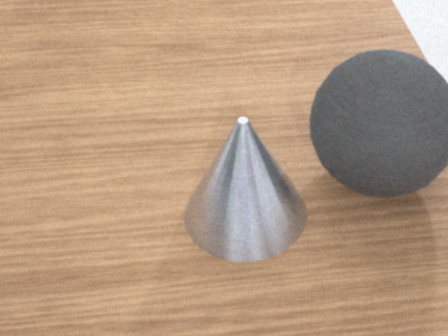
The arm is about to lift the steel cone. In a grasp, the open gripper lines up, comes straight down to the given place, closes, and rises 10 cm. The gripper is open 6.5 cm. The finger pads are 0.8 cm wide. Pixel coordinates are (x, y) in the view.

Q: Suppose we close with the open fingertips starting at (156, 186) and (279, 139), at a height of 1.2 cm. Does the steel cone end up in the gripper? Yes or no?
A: No
